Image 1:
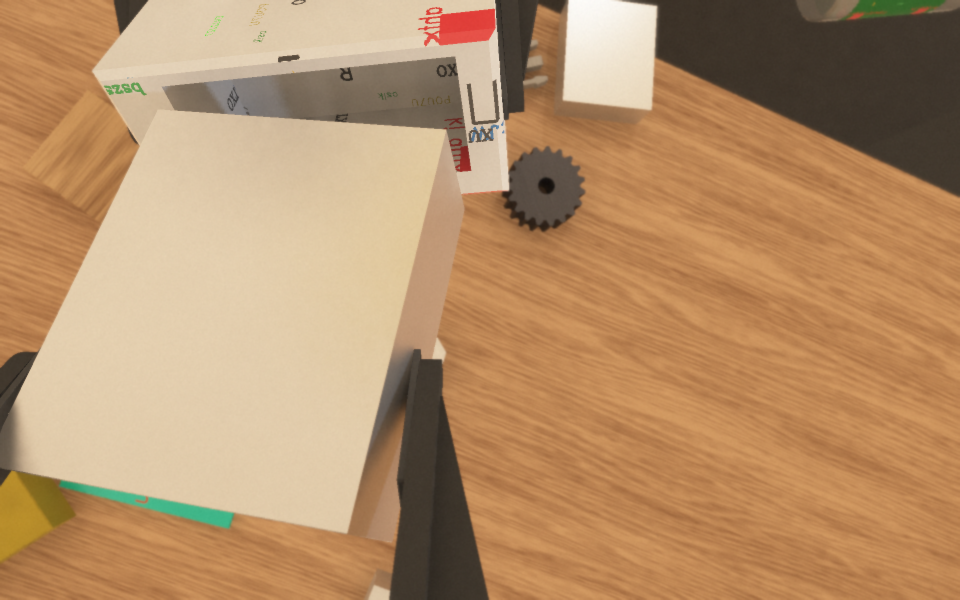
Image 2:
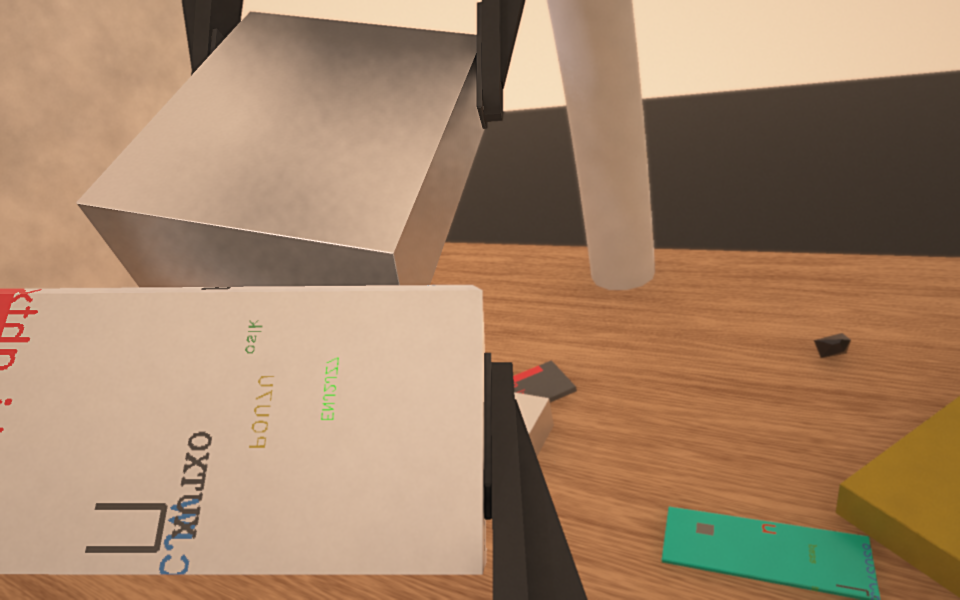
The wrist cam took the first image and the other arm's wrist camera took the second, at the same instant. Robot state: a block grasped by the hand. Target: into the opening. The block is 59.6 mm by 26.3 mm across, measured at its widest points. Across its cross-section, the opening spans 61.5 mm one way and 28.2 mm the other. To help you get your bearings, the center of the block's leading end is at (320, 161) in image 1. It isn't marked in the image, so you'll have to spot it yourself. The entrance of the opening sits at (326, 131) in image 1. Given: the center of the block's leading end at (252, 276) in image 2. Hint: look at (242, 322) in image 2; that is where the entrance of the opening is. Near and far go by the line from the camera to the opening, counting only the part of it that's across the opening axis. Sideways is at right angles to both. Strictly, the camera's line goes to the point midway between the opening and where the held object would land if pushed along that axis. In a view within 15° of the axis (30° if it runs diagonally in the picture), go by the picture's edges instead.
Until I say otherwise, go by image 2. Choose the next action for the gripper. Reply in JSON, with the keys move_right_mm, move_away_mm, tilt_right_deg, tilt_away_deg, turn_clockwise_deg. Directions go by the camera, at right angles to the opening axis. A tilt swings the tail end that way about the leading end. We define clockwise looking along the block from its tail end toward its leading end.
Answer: {"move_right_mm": -0.4, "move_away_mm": -0.8, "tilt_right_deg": -17, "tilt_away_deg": -10, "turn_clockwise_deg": -1}
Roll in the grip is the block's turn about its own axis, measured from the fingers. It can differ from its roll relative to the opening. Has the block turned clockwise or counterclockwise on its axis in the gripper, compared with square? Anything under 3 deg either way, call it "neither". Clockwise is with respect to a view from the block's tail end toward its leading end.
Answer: Counterclockwise
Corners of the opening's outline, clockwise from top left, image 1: (161, 86), (455, 56), (471, 170), (220, 193)
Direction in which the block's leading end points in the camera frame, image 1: [0.17, -0.91, 0.39]
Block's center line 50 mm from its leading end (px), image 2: (344, 119)
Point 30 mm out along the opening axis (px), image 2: (264, 182)
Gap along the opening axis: 10 mm
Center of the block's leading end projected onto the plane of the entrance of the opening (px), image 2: (245, 324)
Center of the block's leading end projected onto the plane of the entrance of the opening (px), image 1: (327, 134)
